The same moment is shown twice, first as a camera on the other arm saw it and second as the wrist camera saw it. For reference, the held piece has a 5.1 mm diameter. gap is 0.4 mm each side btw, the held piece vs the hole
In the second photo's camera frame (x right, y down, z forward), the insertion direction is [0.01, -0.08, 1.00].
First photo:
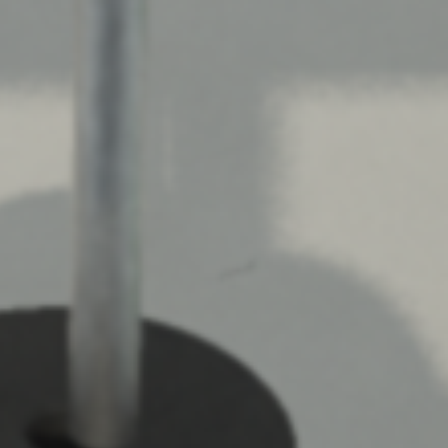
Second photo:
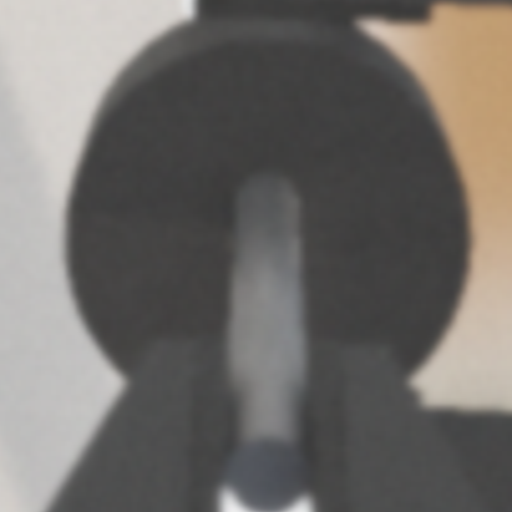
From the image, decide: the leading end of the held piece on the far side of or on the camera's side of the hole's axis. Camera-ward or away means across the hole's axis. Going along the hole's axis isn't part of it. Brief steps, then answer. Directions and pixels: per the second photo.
The second photo: tip at (266, 202), hole at (265, 233)
The first photo: tip at (102, 430), hole at (64, 431)
Let g be the gap along the axis, d the offset away from the second photo's camera, and s the offset to the right in the second photo
s ≈ 0.2 mm
In the second photo it looks -2.7 mm out along the axis: 0.31 g + 0.95 d = -2.7
In the first photo it looks 0.1 mm out along the axis: 0.81 g - 0.04 d - 0.59 s = 0.1
Solving: g = 0.1 mm, d = -2.9 mm
Answer: Camera's side

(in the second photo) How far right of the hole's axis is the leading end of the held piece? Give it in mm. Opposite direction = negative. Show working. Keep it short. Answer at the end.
Tip at (266, 202), hole at (265, 233)
Gap along the axis ≈ 0.2 mm
Pushed straight in, it lands at (266, 201)
Its miss has a component of 1.9 px right
Scale that way ≈ 11.49 px/mm
Offset = 1.9 / 11.49 = 0.2 mm
Answer: +0.2

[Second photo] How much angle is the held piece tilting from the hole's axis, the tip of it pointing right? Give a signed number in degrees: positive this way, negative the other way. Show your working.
Tip at (266, 202)
50 mm back along its center line: (267, 441)
If it were straight, that would be at (272, 441)
The difference has a component of 5.2 px left
At about 16.08 px/mm, that's 5.2 / 16.08 = 0.3 mm
Its back end leans asin(0.3 / 50) = 0° that way
Answer: 0
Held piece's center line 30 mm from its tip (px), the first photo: (110, 61)
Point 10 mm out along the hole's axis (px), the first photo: (66, 316)
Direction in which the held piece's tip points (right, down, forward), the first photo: [0.00, 0.94, 0.35]
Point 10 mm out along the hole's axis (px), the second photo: (266, 272)
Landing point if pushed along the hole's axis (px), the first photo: (102, 431)

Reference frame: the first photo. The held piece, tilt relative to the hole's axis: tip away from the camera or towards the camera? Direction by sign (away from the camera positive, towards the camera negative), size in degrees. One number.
0
